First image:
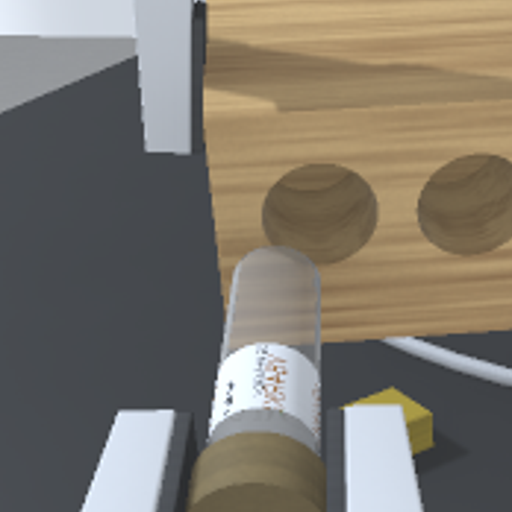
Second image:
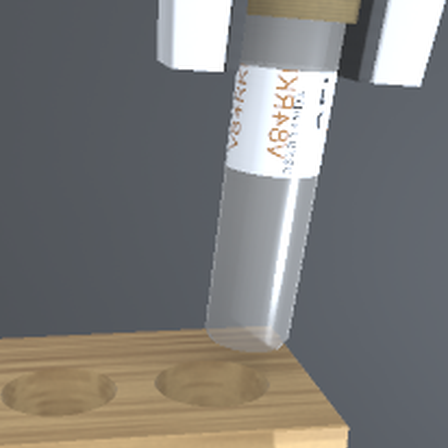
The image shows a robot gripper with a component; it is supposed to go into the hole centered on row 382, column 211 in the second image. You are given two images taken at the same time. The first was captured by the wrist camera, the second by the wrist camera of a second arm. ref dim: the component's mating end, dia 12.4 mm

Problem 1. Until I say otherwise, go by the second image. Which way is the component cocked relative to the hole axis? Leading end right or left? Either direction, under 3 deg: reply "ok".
Left

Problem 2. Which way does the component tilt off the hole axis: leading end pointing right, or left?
Left
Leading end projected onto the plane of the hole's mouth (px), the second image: [244, 359]
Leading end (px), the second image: [245, 337]

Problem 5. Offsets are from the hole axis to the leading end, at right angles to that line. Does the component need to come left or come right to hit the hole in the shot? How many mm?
Left, 4.6 mm

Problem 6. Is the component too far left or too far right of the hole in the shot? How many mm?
Right, 4.6 mm
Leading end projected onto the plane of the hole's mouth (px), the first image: [276, 266]

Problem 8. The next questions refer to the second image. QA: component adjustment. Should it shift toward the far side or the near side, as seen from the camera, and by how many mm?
Near side, 9.2 mm
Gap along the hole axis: 0.0036 m
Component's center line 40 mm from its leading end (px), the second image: [292, 36]
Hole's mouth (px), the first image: [320, 216]
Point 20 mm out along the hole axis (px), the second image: [216, 241]
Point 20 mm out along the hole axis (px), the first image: [332, 298]
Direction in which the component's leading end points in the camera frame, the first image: [-0.01, -0.59, 0.80]
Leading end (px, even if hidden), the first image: [277, 280]

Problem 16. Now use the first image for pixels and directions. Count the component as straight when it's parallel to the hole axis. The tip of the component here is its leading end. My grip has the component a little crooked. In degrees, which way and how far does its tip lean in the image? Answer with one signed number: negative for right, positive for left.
-5°

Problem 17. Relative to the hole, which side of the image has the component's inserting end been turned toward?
Right
